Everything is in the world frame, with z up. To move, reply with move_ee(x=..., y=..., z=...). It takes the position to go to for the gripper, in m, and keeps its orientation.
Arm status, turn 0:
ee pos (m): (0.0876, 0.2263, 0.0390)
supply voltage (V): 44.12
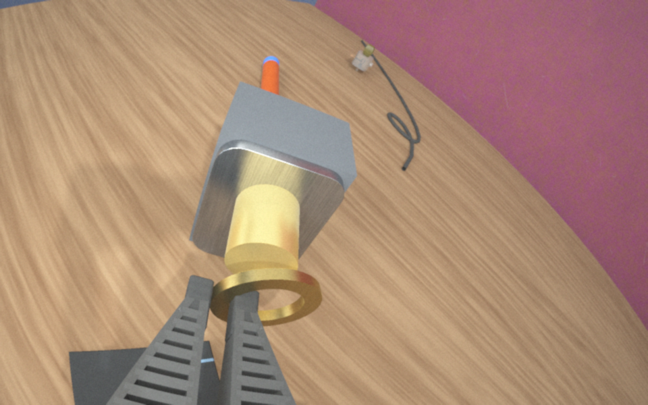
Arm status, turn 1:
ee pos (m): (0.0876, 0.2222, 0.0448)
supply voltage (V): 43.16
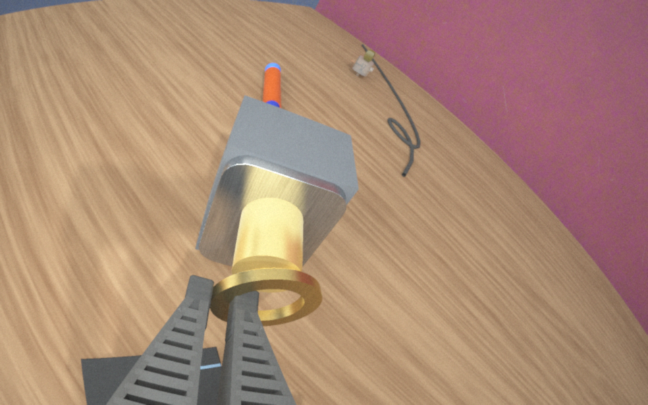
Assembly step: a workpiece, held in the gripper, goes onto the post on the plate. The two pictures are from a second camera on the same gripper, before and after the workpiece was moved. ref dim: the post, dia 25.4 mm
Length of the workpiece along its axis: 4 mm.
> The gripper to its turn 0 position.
move_ee(x=0.0876, y=0.2263, z=0.0390)
